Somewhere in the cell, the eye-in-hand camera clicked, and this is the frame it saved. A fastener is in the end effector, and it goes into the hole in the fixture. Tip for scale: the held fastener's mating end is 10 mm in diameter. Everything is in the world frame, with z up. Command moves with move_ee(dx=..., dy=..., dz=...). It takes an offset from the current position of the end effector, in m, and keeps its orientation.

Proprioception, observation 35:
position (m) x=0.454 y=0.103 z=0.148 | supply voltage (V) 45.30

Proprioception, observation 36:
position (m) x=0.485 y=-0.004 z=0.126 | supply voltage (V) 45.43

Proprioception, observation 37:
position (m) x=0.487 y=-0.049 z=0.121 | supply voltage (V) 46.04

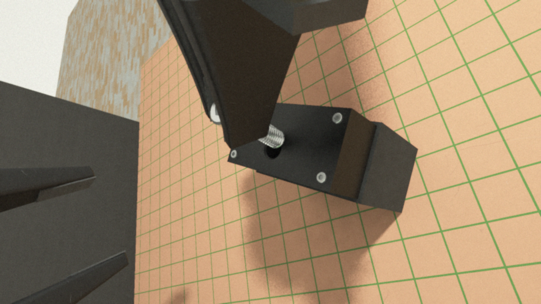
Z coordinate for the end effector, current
0.121
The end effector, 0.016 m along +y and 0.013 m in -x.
move_ee(dx=-0.013, dy=0.016, dz=0.000)
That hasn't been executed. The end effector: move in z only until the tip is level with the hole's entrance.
move_ee(dx=0.000, dy=0.000, dz=-0.002)
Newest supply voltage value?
46.04 V
